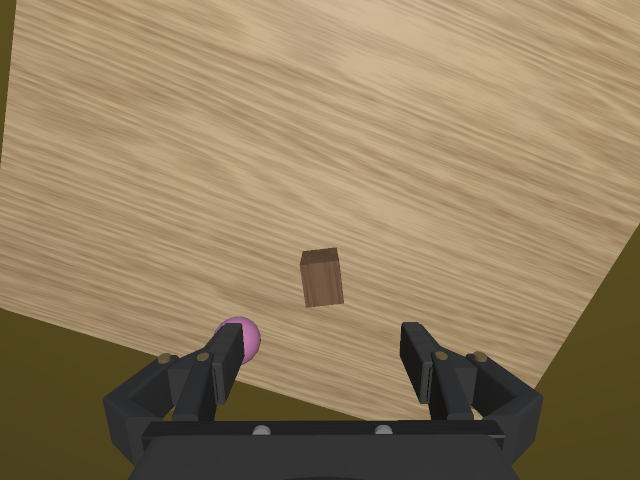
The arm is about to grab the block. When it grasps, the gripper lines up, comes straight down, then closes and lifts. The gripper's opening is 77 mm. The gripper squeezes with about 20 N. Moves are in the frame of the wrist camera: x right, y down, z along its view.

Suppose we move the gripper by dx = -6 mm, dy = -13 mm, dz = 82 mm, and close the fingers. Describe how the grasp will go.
It's held firmly, and lifts cleanly.
